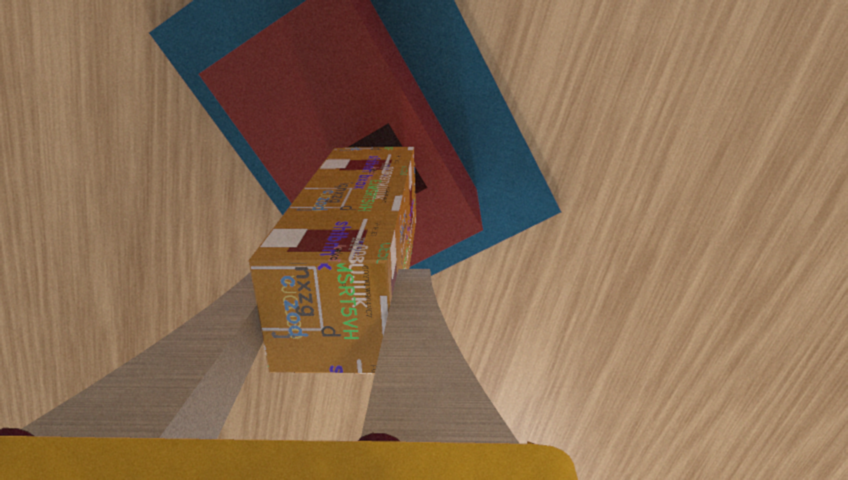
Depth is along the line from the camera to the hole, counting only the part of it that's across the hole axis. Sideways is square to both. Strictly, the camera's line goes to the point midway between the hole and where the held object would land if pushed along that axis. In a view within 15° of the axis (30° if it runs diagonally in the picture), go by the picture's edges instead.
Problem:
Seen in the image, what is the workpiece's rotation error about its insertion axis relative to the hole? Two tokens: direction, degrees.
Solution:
clockwise 28.8
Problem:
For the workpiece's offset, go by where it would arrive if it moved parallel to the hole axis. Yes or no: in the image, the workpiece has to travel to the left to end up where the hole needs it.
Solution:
Yes
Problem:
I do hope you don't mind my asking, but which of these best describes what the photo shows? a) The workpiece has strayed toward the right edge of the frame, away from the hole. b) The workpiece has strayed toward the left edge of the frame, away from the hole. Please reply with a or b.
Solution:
a
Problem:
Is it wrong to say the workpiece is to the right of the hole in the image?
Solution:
No
